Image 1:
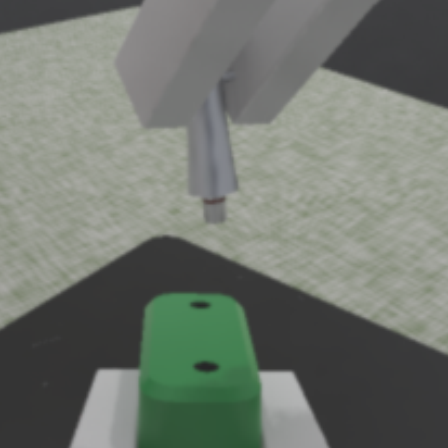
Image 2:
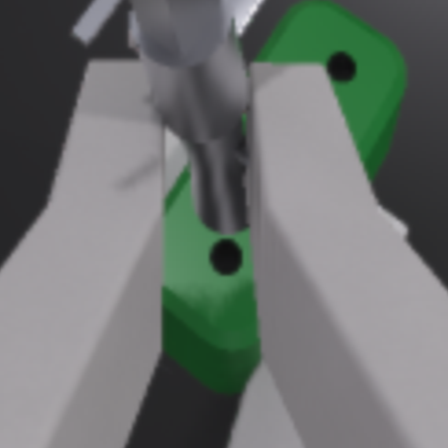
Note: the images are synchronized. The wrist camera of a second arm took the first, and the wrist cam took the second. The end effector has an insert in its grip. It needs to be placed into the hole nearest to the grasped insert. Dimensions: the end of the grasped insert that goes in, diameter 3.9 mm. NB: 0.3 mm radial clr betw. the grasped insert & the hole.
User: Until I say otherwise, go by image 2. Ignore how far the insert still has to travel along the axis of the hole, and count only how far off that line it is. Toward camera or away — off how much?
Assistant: 2 mm toward the camera.
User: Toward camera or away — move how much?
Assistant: 2 mm away from the camera.
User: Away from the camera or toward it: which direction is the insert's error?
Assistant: Toward the camera.
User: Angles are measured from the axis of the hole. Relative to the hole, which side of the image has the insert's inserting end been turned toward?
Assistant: Right
